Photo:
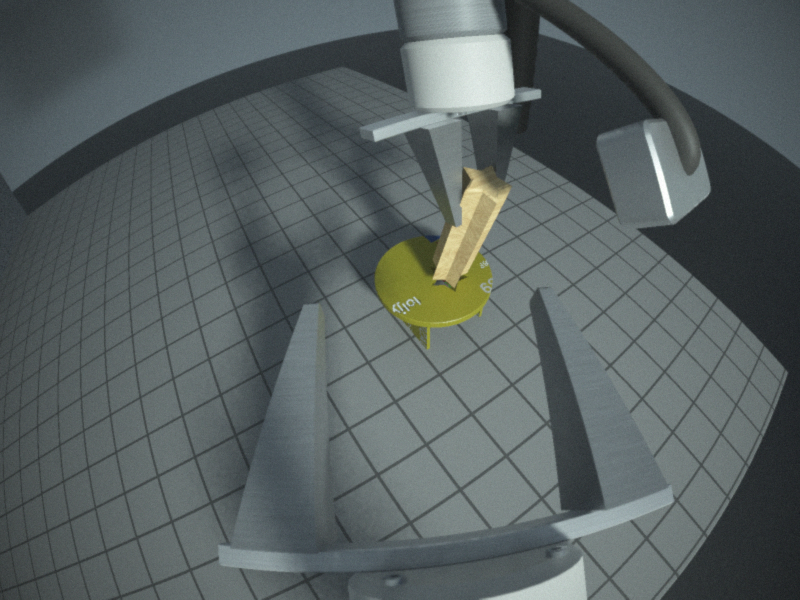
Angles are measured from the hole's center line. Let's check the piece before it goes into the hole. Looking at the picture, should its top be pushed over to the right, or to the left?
Left
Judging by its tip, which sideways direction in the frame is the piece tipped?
Left
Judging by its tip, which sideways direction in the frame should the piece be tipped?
Right
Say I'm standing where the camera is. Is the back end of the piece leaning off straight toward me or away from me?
Toward
